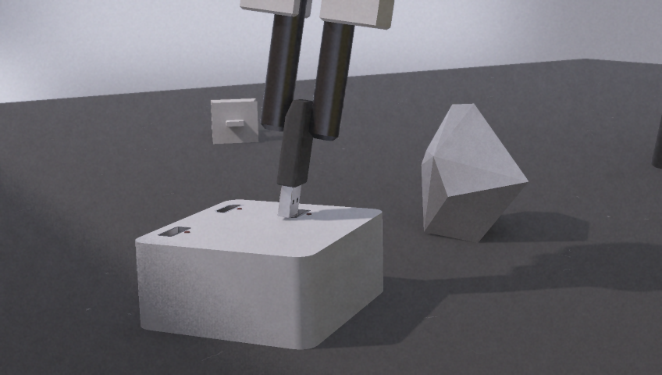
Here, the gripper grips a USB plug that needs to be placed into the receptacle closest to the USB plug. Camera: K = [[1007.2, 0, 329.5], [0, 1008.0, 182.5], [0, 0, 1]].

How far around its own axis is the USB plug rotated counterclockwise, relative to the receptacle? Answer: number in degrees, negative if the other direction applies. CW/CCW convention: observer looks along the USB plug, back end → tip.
9
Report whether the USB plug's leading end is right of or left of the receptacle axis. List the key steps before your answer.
Tip at (287, 214), receptacle at (296, 213)
Gap along the axis ≈ 0.9 mm
Pushed straight in, it lands at (287, 217)
Its miss has a component of 8.8 px left
Scale that way ≈ 2.65 px/mm
Offset = 8.8 / 2.65 = 3.3 mm
So: Left
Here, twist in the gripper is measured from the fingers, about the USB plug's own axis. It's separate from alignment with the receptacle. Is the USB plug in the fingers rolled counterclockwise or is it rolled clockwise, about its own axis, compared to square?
Counterclockwise
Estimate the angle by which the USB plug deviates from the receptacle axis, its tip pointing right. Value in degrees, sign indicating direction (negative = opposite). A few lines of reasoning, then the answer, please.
Tip at (287, 214)
30 mm back along its center line: (298, 135)
If it were straight, that would be at (285, 135)
The difference has a component of 13.4 px right
At about 2.71 px/mm, that's 13.4 / 2.71 = 4.9 mm
Its back end leans asin(4.9 / 30) = 9° that way, so its tip points left
So: -9
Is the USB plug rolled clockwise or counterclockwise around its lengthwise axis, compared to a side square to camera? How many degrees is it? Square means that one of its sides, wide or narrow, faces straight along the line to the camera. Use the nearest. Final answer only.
Clockwise, 15 deg
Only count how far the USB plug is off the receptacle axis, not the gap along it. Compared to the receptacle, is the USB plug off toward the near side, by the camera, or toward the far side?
Toward the near side, 5.6 mm.
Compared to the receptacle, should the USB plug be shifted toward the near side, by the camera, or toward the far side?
Toward the far side, 5.6 mm.
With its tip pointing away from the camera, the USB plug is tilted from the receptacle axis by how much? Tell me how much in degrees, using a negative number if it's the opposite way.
-2
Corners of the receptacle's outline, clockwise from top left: (283, 216), (297, 209), (308, 210), (295, 217)
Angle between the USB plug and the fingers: 0 deg
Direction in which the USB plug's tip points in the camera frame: [-0.14, 0.98, 0.15]
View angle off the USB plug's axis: 79 deg
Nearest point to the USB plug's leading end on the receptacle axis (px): (296, 211)
